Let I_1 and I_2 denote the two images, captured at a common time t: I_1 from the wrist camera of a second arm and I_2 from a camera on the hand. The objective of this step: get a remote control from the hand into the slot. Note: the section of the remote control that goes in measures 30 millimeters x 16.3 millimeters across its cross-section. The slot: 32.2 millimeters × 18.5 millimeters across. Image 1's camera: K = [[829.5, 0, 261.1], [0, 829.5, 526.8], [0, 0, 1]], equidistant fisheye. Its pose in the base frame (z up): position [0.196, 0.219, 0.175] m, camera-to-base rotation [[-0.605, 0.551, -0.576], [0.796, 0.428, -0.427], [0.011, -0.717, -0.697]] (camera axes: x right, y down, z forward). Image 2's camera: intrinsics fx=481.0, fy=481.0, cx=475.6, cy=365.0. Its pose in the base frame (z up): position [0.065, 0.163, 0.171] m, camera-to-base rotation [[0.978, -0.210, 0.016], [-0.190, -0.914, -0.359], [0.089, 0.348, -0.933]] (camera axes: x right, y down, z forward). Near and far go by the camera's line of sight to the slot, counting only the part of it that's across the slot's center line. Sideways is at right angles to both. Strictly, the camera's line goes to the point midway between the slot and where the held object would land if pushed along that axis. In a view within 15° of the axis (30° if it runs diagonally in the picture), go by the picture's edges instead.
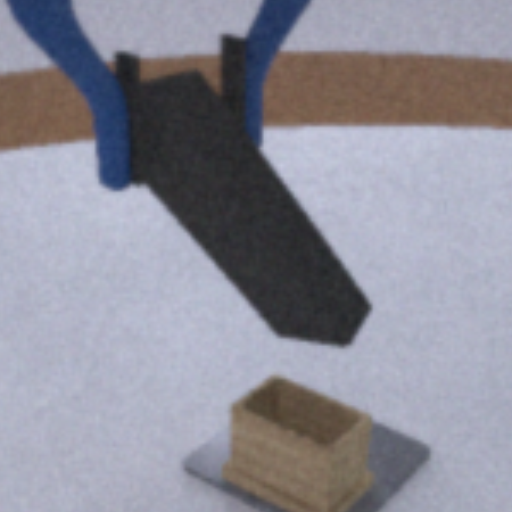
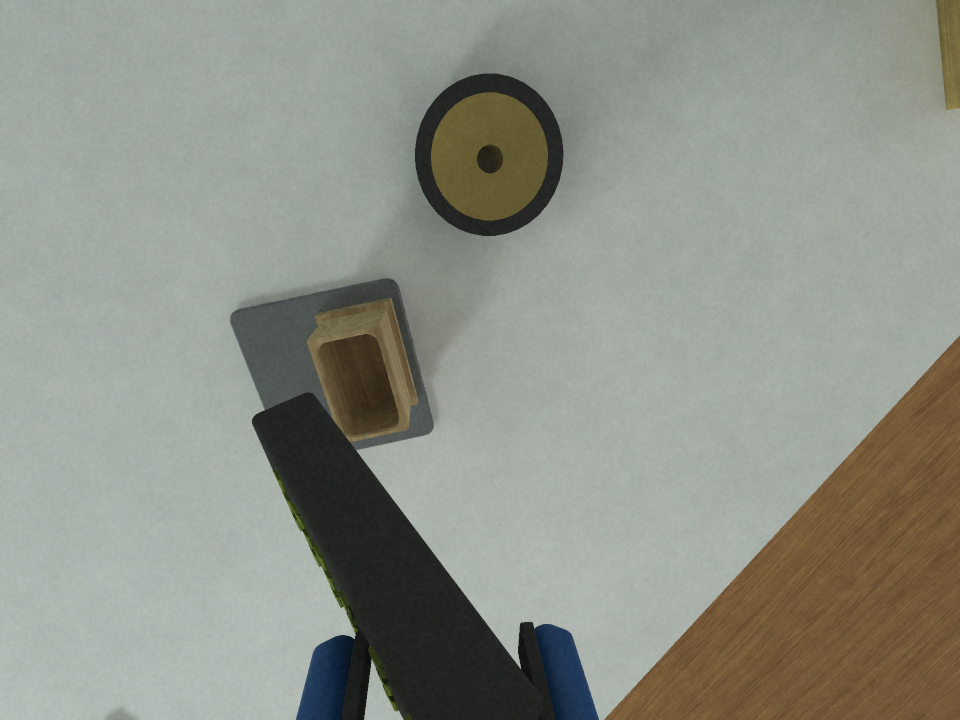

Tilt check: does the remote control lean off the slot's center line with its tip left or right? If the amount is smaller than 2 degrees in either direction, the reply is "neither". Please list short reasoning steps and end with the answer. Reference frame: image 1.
Tip at (322, 320)
50 mm back along its center line: (228, 201)
If it were straight, that would be at (332, 159)
The difference has a component of 100.2 px left
At about 3.87 px/mm, that's 100.2 / 3.87 = 25.9 mm
Its back end leans asin(25.9 / 50) = 31° that way, so its tip points right
So: Right

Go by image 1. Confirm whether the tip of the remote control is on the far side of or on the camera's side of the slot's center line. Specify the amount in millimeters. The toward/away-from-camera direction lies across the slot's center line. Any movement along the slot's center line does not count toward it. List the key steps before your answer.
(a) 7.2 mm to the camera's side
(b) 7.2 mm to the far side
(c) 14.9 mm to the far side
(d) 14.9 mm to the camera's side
Image 1: tip at (322, 320), slot at (301, 410)
Image 2: tip at (297, 444), slot at (359, 387)
Let g be the gap along the axis, d the offset away from image 1's camera, and s the offset to the right in image 1
s ≈ 4.8 mm
In image 1 it looks 26.7 mm out along the axis: 0.81 g + 0.59 d - 0.01 s = 26.7
In image 2 it looks 19.7 mm out along the axis: 0.41 g + 0.83 d - 0.37 s = 19.7
Solving: g = 22.1 mm, d = 14.9 mm
So: c

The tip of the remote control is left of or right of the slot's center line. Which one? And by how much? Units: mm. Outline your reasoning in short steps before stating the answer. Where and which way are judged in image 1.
Tip at (322, 320), slot at (301, 410)
Gap along the axis ≈ 22.3 mm
Pushed straight in, it lands at (318, 383)
Its miss has a component of 16.1 px right
Scale that way ≈ 3.32 px/mm
Offset = 16.1 / 3.32 = 4.8 mm
So: 4.8 mm right

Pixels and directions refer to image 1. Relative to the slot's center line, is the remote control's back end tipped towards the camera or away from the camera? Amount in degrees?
16 degrees towards

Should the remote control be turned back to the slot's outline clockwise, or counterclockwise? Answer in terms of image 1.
counterclockwise

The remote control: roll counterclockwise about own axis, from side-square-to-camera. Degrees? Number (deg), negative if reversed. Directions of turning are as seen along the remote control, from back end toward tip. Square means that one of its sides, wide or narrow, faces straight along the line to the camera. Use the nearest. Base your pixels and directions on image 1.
32

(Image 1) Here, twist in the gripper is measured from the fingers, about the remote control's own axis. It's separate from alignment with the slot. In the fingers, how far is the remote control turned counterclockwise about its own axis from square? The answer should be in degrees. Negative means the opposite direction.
6
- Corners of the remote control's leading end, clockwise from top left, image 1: (299, 295), (375, 304), (348, 348), (273, 336)
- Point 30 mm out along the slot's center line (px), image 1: (305, 322)
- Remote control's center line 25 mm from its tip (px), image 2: (335, 504)
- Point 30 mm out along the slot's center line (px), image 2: (343, 433)
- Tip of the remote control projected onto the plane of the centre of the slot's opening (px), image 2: (316, 408)

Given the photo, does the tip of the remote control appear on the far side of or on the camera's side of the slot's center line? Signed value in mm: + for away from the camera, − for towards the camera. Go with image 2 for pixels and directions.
12.3

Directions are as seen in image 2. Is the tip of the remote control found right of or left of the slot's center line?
Left
